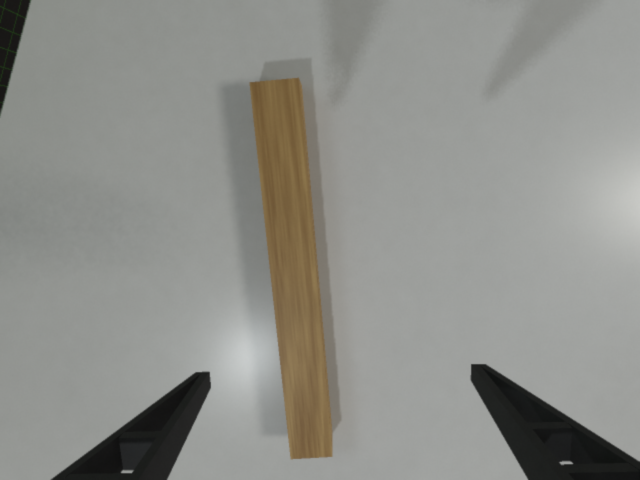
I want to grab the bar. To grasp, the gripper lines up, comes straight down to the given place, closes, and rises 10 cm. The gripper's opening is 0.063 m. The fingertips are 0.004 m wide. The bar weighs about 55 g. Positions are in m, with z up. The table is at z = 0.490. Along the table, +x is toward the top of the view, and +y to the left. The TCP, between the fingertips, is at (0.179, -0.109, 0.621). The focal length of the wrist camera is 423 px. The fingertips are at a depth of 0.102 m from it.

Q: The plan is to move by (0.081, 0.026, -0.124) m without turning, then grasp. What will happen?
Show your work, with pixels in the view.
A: Open fingertips: (220, 103) and (346, 97)
Their height above the table: 0.007 m
Way in: clear.
The fingers overlap it by 0.014 m from their tips.
Width at the pads: 0.022 m
Once gripped, the pads press on it head-on.
Weight: about 55 g
Center of mass: (296, 279), 0.091 m horizontally from the middle of where it's gripped
The pads can hold that.
Answer: It's held firmly, and lifts cleanly.

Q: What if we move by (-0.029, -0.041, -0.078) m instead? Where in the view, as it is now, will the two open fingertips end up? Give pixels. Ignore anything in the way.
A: (356, 349) and (502, 345)

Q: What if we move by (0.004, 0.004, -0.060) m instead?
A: (242, 291) and (408, 285)
